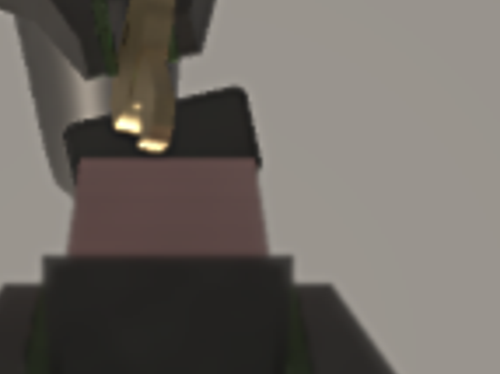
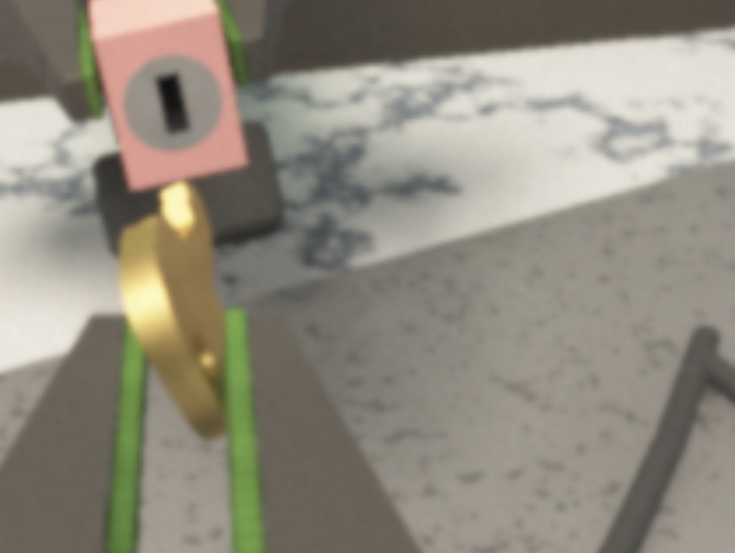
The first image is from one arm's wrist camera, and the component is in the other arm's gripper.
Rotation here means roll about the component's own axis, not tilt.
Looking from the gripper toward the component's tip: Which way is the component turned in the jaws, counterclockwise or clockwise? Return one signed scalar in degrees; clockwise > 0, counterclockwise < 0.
-26.6
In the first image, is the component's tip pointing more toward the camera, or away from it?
Toward
